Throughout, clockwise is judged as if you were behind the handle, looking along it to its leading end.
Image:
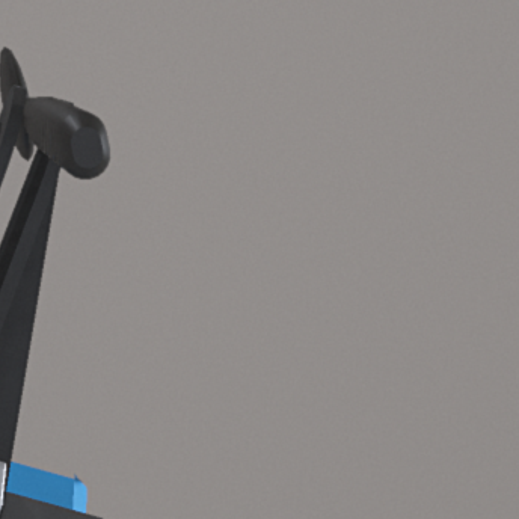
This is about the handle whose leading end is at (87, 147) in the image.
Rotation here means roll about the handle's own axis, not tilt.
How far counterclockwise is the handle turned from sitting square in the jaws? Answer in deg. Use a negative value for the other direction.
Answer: -28
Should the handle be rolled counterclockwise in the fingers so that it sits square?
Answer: Yes
